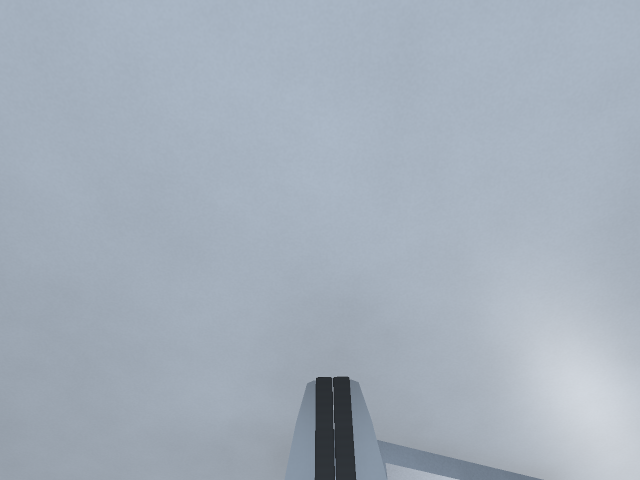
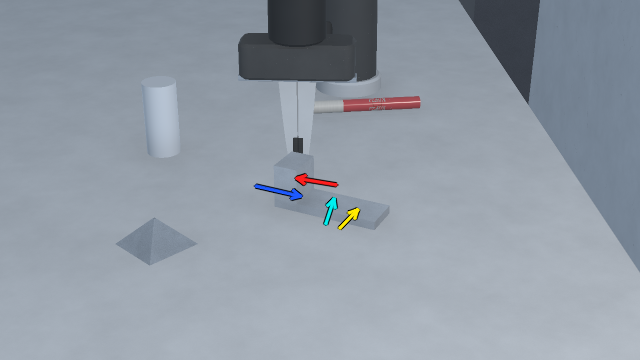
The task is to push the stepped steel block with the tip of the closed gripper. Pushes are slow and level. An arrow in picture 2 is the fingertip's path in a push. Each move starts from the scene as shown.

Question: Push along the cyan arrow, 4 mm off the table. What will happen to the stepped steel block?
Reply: It slides, and turns counterclockwise by about 45° (seen from above).

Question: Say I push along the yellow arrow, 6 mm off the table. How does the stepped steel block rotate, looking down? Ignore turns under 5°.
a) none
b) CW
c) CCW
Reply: c

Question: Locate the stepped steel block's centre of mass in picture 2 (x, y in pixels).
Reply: (313, 191)
